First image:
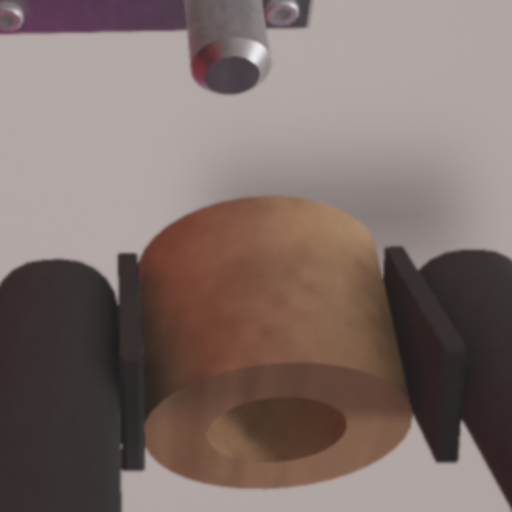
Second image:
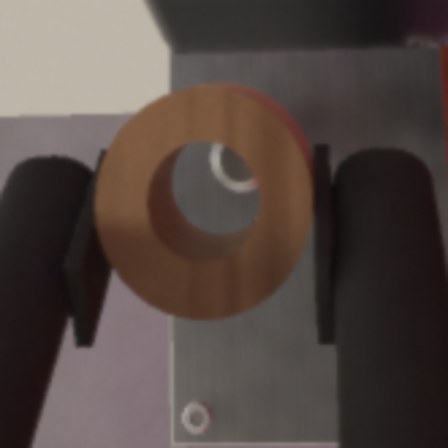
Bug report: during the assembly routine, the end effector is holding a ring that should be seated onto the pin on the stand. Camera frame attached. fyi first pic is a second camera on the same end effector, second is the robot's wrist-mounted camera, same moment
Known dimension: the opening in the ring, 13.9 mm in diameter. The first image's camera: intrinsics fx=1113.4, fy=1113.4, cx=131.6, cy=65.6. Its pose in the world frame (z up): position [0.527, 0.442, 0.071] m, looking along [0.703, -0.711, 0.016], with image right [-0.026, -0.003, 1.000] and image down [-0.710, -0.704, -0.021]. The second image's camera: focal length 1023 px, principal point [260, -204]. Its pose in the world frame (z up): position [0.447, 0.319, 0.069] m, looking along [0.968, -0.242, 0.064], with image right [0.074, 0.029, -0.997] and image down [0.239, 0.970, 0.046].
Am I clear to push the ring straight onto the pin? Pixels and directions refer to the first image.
Yes. It's lined up and straight, so push it straight on.
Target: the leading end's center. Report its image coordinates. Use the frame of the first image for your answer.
[256, 268]
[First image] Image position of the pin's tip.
[232, 76]
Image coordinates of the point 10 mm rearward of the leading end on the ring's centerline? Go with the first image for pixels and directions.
[266, 347]
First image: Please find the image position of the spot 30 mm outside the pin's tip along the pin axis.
[255, 267]
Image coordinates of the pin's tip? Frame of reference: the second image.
[240, 159]
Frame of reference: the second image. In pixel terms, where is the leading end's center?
[221, 181]
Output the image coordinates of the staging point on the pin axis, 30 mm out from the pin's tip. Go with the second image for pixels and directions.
[221, 181]
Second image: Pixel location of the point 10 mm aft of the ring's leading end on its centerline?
[212, 190]
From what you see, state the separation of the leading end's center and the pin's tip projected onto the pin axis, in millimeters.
30.1
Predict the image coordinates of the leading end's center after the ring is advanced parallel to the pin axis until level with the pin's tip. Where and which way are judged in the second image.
[240, 159]
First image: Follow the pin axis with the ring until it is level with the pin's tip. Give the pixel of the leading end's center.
[232, 76]
